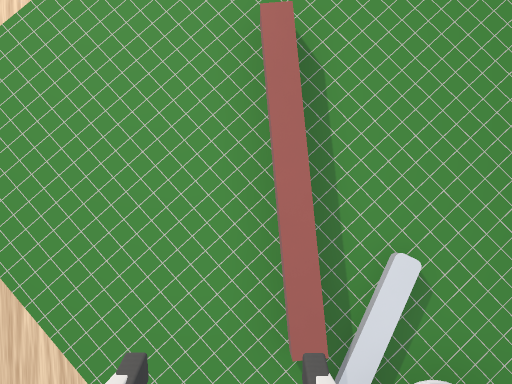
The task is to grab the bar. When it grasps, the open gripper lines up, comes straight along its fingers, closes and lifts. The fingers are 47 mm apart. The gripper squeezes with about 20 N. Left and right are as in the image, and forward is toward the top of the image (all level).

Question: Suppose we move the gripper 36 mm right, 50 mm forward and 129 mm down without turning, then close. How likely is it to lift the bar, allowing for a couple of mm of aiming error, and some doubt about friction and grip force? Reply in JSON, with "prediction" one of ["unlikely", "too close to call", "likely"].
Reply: {"prediction": "too close to call"}

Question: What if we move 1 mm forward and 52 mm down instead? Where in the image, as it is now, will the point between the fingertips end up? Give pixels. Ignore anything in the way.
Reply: (234, 328)

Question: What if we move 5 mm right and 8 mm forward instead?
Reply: (242, 340)
